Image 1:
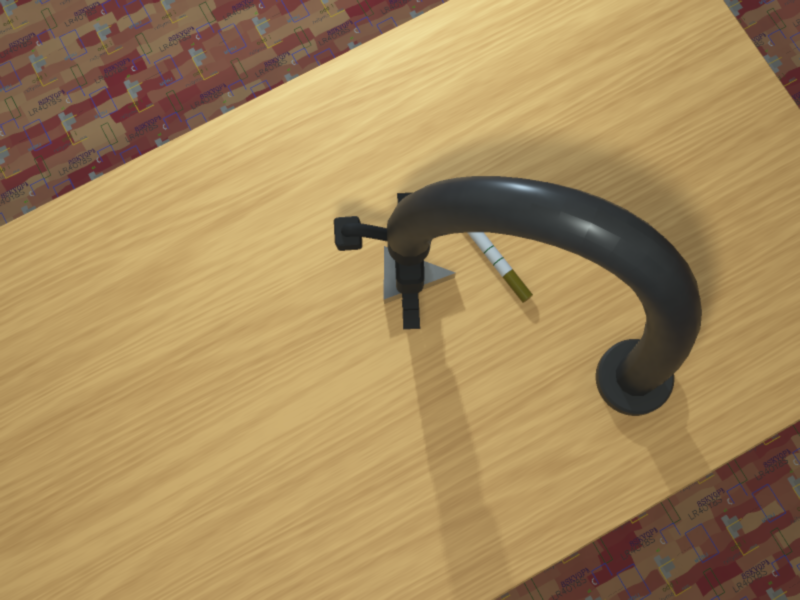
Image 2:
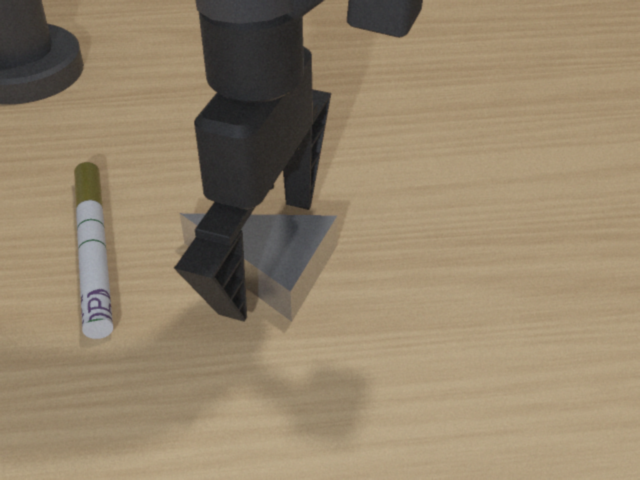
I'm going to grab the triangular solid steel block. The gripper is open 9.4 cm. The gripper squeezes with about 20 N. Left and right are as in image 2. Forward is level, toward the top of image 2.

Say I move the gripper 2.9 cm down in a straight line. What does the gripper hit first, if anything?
The table
